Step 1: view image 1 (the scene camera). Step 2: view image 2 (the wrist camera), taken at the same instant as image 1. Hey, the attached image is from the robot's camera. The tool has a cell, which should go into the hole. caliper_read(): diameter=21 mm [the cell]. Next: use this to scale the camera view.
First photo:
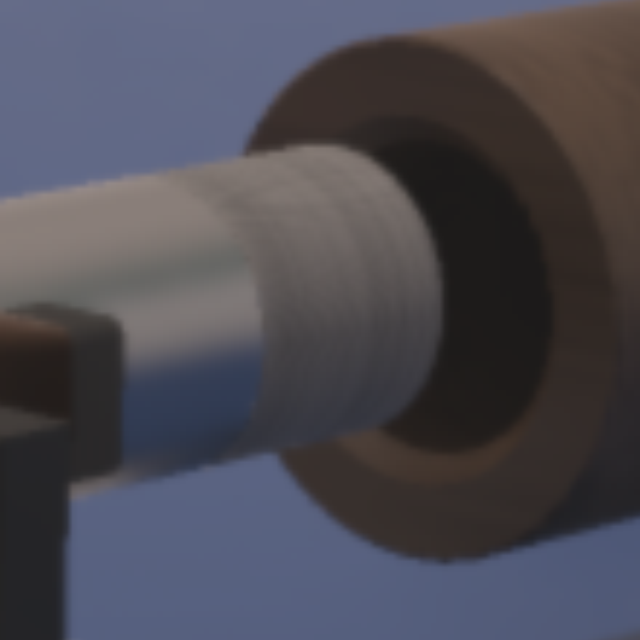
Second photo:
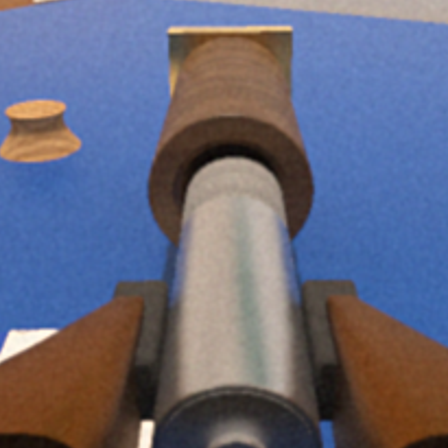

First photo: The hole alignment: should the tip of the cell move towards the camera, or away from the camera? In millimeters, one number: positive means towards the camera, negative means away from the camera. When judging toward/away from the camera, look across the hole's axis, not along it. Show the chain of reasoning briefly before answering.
The first photo: leading end at (336, 287), hole at (412, 300)
The second photo: leading end at (234, 201), hole at (230, 193)
Let g be the gap along the axis, d the offset away from the first photo's camera, and s the offset downward in the first photo
s ≈ -2.0 mm
In the first photo it looks 5.2 mm out along the axis: 0.67 g + 0.74 d = 5.2
In the second photo it looks 0.8 mm across the axis (right is positive): -0.95 d + 0.31 s = 0.8
Solving: g = 9.4 mm, d = -1.5 mm
Final answer: -1.5

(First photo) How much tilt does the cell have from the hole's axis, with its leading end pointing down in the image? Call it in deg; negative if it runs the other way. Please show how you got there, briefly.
Leading end at (336, 287)
20 mm back along its center line: (145, 327)
If it were straight, that would be at (145, 327)
The difference has a component of 0.0 px up in the image
At about 14.37 px/mm, that's 0.0 / 14.37 = 0.0 mm
Its rear end leans asin(0.0 / 20) = 0° that way
Final answer: 0

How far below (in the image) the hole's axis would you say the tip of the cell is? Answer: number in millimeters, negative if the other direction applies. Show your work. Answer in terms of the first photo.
Leading end at (336, 287), hole at (412, 300)
Gap along the axis ≈ 9.4 mm
Pushed straight in, it lands at (421, 270)
Its miss has a component of 27.5 px up in the image
Scale that way ≈ 13.64 px/mm
Offset = 27.5 / 13.64 = 2.0 mm
Final answer: -2.0
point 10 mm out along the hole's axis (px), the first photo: (321, 319)
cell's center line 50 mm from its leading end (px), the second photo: (235, 348)
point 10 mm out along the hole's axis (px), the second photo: (230, 212)
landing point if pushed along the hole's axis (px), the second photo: (233, 184)
